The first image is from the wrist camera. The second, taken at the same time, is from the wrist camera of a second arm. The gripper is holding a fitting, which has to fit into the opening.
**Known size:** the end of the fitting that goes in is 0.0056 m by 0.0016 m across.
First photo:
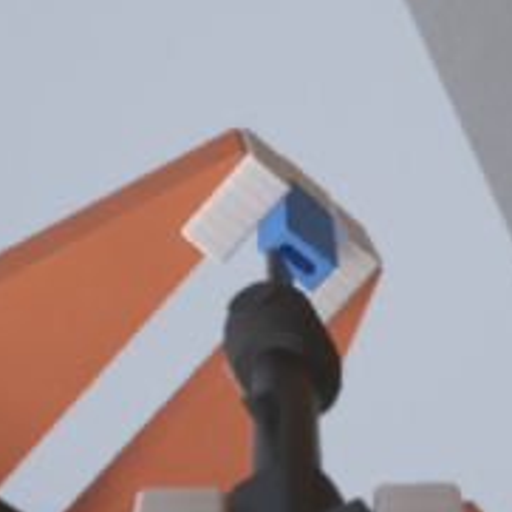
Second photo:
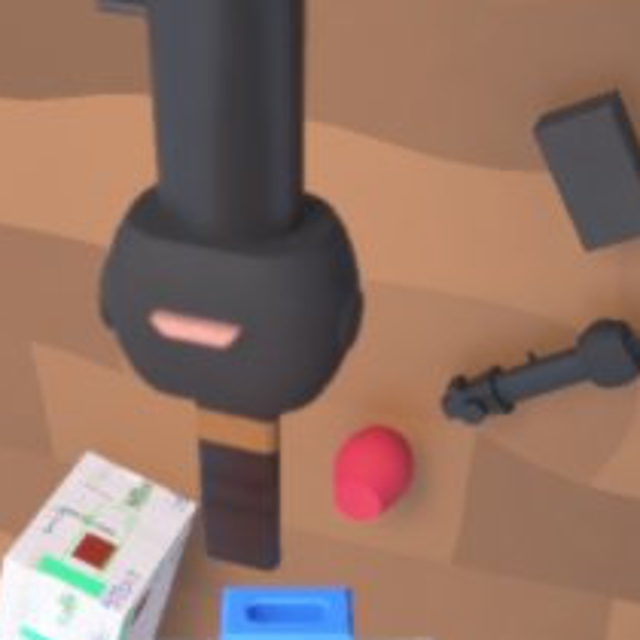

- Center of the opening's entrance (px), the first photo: [298, 260]
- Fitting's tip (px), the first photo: [280, 265]
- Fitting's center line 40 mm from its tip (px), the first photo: [287, 460]
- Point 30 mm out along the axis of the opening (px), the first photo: [306, 388]
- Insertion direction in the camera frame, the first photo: [-0.07, -0.44, 0.89]
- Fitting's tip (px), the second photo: [242, 557]
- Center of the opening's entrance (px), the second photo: [287, 610]
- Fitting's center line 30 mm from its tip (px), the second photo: [229, 154]
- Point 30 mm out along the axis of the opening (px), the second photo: [286, 239]
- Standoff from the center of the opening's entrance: 5.3 mm
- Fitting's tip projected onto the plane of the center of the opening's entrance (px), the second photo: [243, 612]
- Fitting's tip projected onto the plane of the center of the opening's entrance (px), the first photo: [279, 246]
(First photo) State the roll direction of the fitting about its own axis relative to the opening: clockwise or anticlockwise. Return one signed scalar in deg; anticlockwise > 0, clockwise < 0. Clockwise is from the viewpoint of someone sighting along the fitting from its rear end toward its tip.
-20
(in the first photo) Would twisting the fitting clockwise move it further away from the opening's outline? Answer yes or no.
Yes
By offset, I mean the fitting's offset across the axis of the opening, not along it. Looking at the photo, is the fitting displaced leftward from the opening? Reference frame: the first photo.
Yes
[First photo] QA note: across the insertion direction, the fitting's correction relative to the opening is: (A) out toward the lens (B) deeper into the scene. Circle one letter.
B
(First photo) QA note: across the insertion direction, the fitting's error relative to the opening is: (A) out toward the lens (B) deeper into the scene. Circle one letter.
A
